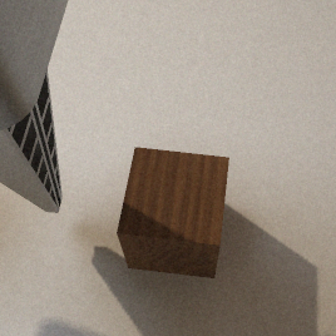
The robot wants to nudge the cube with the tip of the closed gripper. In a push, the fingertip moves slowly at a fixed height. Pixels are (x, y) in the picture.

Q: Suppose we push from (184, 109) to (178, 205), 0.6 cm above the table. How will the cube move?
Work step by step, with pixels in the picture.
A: In the picture, it goes mostly down.
The center of mass is at (176, 215). Projected to the push's height, it's at (177, 228).
The push's line passes through the center of mass.
Pushing down, through the center of mass, slides it with almost no turn.
Answer: It slides along with almost no turn.
